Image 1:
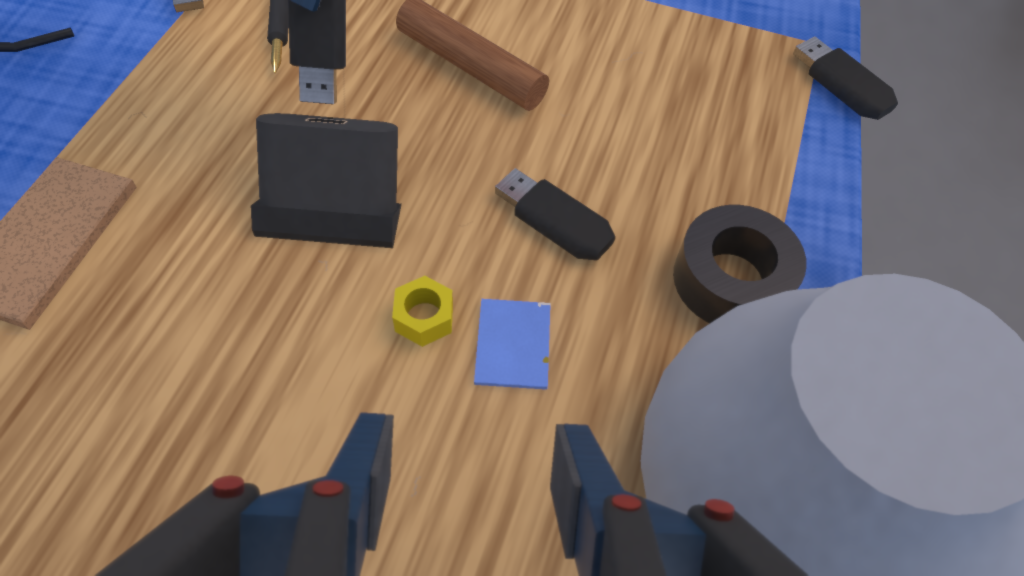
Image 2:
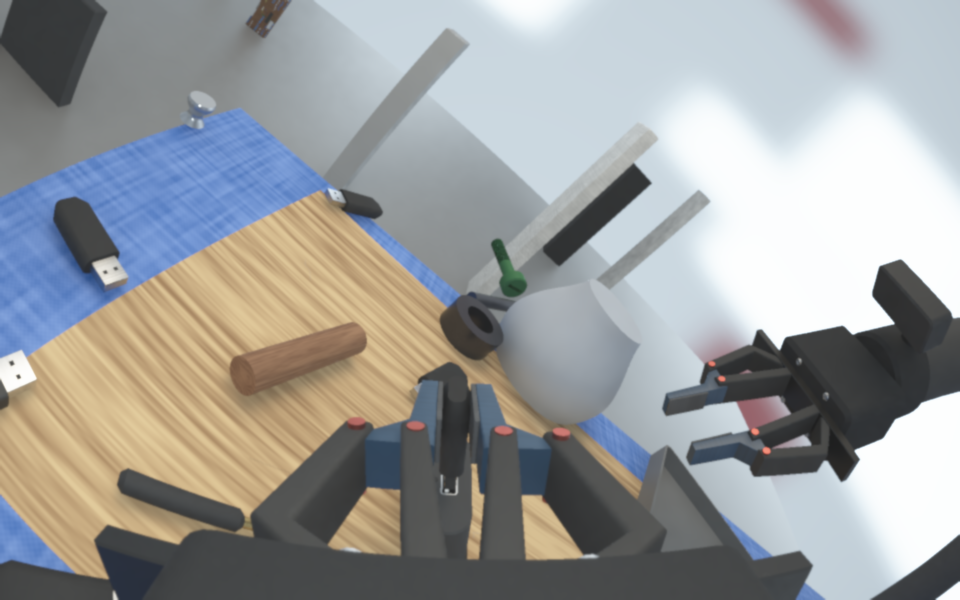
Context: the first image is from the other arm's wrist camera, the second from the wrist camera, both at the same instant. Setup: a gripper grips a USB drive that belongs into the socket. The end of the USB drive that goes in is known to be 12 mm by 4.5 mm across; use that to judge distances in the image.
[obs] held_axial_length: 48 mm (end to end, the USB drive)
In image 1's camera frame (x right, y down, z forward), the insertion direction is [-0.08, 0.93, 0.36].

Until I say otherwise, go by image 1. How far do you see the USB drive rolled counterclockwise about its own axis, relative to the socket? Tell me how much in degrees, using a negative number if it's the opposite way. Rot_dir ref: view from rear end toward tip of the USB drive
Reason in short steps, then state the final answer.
Across its tip, its midline runs from (301, 100) to (335, 103)
Matched to the socket, that would run from (301, 100) to (335, 103)
So it's rolled about 0°
So: 0
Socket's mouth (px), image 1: (326, 120)
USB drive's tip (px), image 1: (318, 102)
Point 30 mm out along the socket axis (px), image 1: (325, 31)
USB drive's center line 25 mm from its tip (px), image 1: (317, 26)
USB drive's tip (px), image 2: (450, 477)
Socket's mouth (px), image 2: (449, 480)
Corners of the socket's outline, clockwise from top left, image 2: (443, 467), (456, 467), (455, 494), (442, 493)
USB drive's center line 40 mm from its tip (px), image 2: (455, 405)
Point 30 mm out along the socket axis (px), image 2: (453, 431)
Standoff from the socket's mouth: 6.3 mm
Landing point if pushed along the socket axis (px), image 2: (449, 486)
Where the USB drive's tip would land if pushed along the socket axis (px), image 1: (318, 120)
